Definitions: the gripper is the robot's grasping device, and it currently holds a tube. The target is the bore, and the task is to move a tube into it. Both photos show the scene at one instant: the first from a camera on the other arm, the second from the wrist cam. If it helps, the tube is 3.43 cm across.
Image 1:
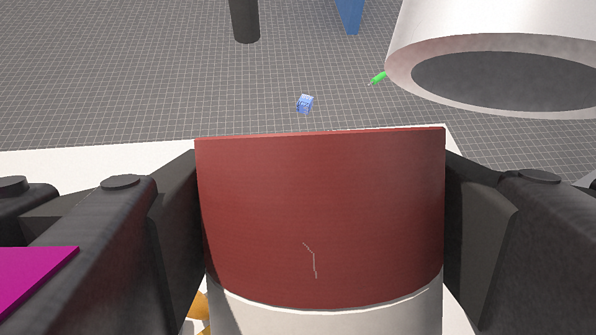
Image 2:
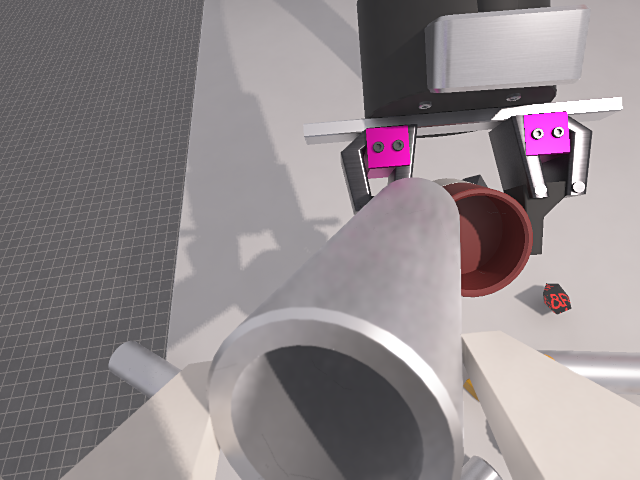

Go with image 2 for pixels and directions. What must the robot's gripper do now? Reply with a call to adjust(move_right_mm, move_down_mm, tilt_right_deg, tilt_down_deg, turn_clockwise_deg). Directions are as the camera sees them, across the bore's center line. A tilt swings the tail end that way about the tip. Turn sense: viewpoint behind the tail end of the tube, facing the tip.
adjust(27.6, 10.3, 18, -3, 0)
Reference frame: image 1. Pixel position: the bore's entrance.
(315, 132)
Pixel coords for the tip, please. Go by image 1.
(497, 87)
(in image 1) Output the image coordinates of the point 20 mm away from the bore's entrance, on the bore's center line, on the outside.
(311, 25)
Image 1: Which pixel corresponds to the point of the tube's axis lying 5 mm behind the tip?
(508, 54)
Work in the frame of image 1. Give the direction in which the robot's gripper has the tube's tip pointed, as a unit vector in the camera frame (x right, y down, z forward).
[-0.27, 0.96, 0.09]
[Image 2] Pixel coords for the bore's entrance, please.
(476, 244)
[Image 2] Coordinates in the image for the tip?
(412, 222)
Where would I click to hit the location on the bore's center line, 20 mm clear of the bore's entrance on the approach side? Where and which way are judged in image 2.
(498, 258)
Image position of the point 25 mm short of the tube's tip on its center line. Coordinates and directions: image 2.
(404, 240)
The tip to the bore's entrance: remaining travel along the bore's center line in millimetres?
6 mm
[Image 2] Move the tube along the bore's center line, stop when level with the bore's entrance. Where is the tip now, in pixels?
(409, 219)
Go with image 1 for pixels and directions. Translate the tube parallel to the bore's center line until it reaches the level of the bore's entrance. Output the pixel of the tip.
(495, 124)
